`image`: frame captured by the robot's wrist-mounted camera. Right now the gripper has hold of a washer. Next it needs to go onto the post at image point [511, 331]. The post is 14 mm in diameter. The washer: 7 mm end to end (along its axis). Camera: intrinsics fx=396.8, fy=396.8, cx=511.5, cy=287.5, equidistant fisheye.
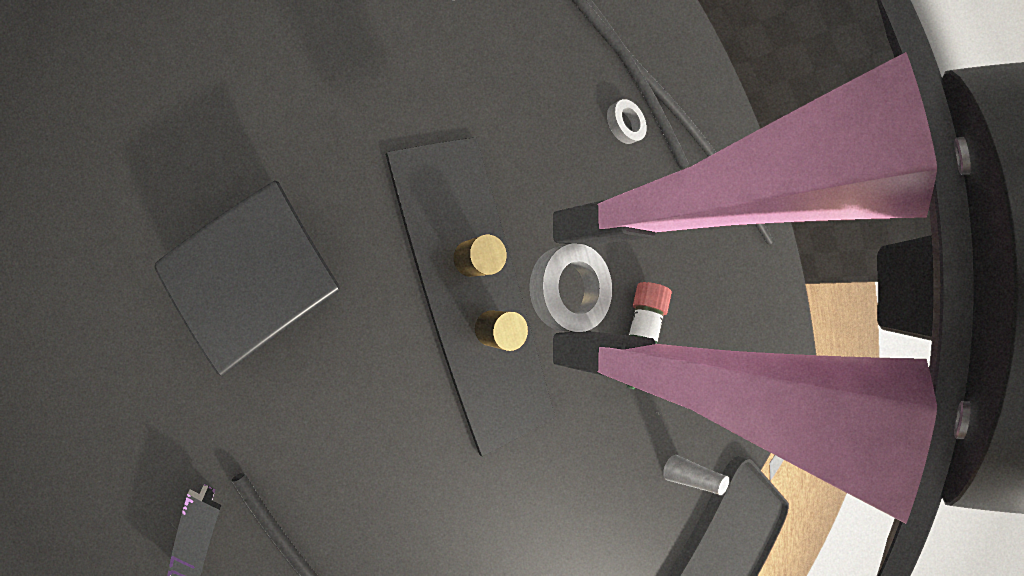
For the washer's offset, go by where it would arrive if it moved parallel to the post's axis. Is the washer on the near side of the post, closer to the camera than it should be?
Yes

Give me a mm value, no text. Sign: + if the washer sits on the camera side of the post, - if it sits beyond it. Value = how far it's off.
2

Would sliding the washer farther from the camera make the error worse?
No

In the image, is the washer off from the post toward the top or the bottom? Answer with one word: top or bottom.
top

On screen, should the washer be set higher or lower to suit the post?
lower
